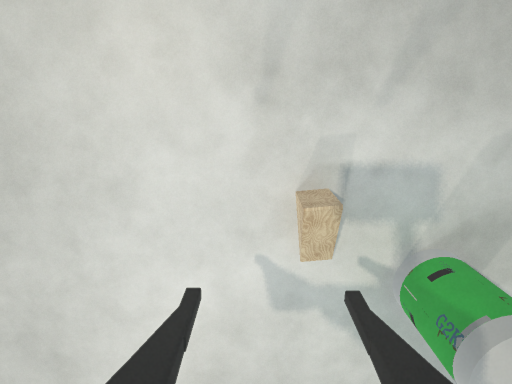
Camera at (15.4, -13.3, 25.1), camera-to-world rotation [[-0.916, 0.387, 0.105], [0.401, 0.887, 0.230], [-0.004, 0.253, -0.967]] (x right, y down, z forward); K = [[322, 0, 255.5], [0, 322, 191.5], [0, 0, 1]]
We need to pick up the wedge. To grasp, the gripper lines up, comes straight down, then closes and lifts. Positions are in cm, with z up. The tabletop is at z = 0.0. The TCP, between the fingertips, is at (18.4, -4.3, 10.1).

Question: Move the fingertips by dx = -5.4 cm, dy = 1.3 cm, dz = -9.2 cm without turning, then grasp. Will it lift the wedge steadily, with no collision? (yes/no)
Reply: yes

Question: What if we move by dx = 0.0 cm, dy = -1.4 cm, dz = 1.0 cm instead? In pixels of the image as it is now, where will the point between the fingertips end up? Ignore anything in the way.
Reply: (262, 282)

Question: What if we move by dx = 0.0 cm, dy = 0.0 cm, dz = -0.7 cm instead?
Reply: (272, 287)

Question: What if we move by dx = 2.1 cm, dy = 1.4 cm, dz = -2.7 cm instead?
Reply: (248, 300)

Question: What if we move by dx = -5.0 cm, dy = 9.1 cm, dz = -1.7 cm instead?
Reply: (401, 370)

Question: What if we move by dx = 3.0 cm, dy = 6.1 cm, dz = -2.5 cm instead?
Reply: (265, 364)

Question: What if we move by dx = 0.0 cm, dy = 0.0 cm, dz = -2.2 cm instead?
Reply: (271, 273)

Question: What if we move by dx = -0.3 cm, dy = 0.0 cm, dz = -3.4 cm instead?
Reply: (275, 261)

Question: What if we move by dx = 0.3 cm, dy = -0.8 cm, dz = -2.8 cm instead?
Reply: (261, 259)
